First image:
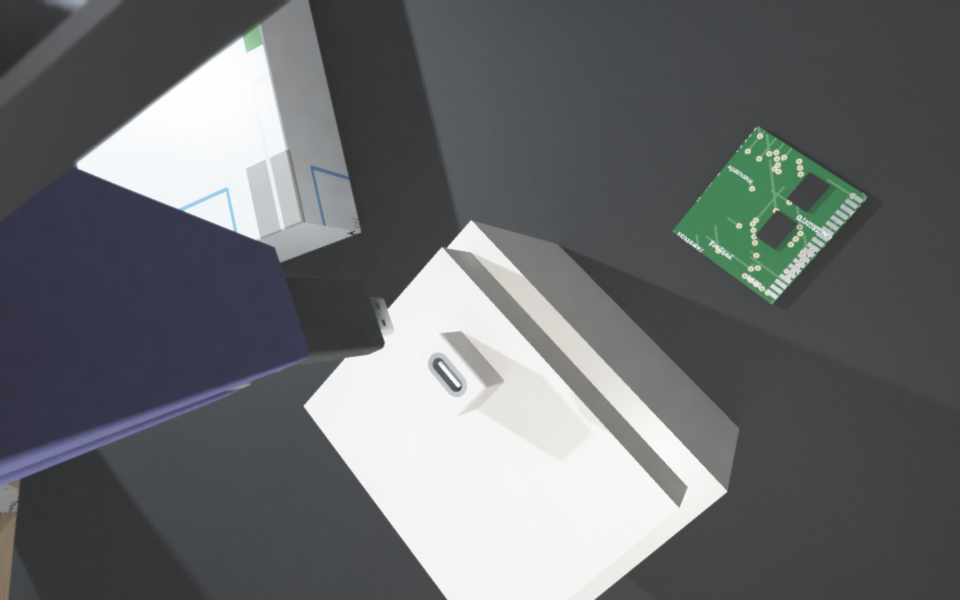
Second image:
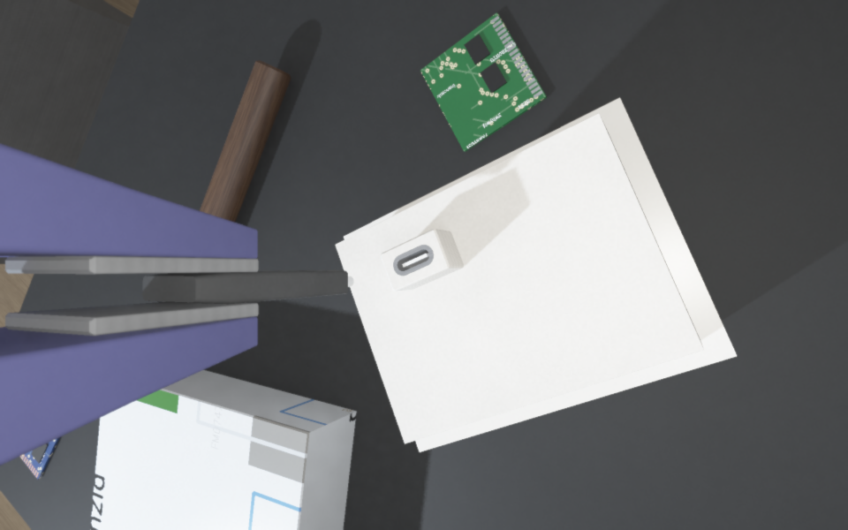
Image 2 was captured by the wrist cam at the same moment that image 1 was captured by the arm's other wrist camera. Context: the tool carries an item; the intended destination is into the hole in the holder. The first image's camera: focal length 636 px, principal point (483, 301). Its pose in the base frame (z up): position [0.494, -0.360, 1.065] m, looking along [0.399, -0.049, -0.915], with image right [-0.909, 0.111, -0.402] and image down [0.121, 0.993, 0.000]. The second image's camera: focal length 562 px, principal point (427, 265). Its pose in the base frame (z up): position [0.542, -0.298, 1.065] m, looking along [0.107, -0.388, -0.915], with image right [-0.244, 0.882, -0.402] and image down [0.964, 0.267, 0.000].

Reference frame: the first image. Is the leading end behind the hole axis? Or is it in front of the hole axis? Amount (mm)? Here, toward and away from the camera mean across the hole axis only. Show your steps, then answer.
The first image: leading end at (384, 316), hole at (447, 374)
The second image: leading end at (339, 281), hole at (413, 260)
Let g be the gap along the axis, d the offset away from the first image's camera, and s the offset downward in the first image
s ≈ -13.6 mm
In the first image it looks 9.8 mm out along the axis: 0.47 g + 0.88 d + 0.1 s = 9.8
In the second image it looks 5.2 mm across the axis (down is positive): 0.97 d + 0.23 s = 5.2
Solving: g = 7.7 mm, d = 8.6 mm
=> behind, 8.6 mm

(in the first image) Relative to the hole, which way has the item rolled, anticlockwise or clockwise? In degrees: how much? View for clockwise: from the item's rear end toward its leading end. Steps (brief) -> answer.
Across its leading end, its midline runs from (378, 297) to (391, 335)
Matched to the hole, that would run from (373, 301) to (397, 330)
So it's rolled about 22° clockwise
=> clockwise, 22°

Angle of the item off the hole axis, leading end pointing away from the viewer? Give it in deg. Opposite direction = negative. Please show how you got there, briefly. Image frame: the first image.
If it were straight, the item would be seen about 33° from end-on
It's seen about 33° from end-on
Its rear end leans 33 - 33 = 0°
=> 0

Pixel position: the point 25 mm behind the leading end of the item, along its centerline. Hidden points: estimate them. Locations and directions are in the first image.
(303, 319)

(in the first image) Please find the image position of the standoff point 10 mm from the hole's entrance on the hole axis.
(423, 380)

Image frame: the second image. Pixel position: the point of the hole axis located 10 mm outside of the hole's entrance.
(393, 259)

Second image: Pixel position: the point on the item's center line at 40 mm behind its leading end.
(207, 287)

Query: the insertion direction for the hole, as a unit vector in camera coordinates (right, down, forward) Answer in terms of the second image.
[0.40, 0.00, 0.92]

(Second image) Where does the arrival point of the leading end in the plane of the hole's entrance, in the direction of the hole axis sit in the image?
(356, 280)

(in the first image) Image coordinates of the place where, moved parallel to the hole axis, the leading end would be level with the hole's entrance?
(404, 315)
